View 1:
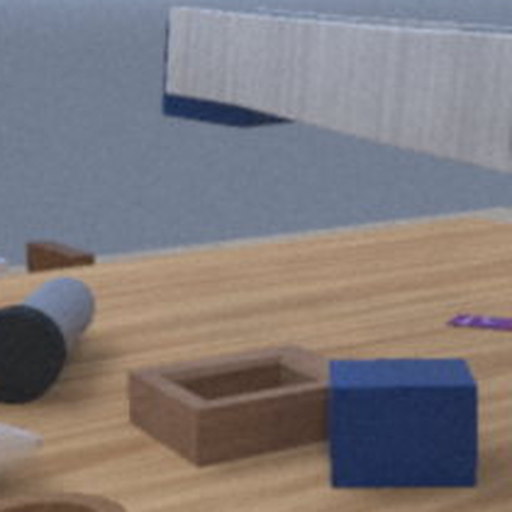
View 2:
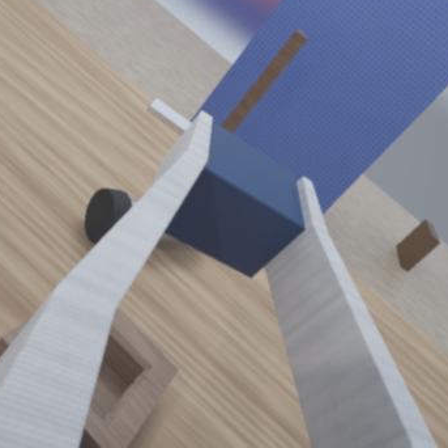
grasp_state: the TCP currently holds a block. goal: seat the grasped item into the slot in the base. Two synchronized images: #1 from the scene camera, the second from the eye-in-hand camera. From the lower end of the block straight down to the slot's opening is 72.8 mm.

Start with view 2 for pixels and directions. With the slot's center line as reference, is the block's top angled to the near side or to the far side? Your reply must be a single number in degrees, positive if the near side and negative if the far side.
6
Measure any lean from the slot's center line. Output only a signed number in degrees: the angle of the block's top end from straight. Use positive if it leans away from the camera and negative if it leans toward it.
-6
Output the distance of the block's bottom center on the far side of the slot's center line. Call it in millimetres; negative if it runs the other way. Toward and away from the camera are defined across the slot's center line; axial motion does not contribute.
0.4
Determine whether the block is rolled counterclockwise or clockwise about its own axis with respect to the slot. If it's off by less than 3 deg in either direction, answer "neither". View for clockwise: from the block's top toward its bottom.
Counterclockwise
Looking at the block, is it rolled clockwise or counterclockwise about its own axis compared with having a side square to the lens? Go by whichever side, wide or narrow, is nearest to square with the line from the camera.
Counterclockwise
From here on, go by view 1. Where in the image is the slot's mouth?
[246, 376]
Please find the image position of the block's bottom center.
[240, 117]
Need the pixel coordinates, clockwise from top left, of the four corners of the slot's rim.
[167, 374], [279, 356], [327, 377], [209, 398]
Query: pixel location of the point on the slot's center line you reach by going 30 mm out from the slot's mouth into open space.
[244, 271]
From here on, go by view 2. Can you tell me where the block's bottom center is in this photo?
[205, 223]
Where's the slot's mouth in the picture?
[94, 354]
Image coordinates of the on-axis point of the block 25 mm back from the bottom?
[253, 173]
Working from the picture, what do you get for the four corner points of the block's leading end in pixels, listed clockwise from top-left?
[164, 173], [247, 221], [249, 277], [151, 226]
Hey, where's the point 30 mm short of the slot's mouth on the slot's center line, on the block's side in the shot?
[135, 305]
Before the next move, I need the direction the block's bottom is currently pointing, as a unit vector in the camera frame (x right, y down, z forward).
[-0.60, 0.68, 0.42]
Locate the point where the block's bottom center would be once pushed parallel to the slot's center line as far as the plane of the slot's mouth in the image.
[94, 353]
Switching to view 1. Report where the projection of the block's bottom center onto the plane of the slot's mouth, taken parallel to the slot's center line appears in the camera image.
[246, 375]
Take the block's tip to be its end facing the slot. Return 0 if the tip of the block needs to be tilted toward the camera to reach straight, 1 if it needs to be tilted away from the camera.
0
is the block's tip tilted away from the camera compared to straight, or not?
yes
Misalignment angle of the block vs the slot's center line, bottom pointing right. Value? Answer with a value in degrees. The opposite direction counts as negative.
-5
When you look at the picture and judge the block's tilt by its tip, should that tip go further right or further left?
The tip should go further right.
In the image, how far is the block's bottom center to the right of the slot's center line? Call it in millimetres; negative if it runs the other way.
-0.2
